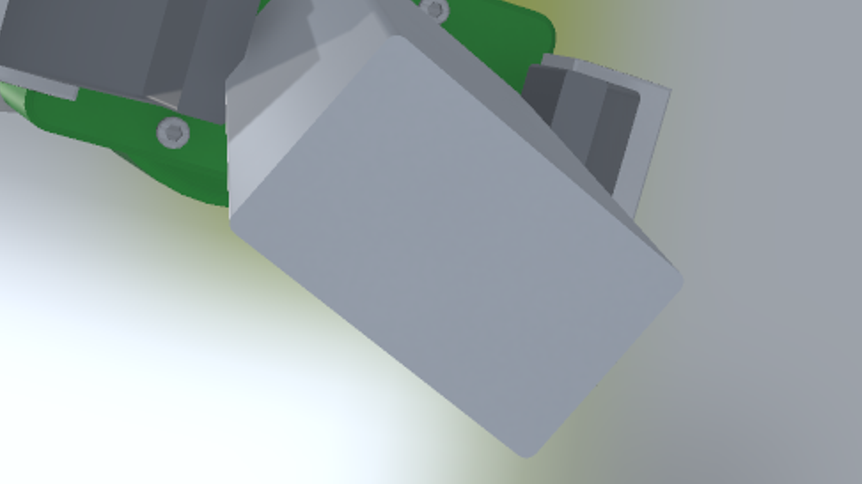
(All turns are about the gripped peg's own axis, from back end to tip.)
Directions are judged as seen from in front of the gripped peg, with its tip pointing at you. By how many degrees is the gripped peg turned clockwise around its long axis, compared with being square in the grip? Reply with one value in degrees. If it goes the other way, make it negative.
23.0
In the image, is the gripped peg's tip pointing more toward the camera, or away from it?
Toward
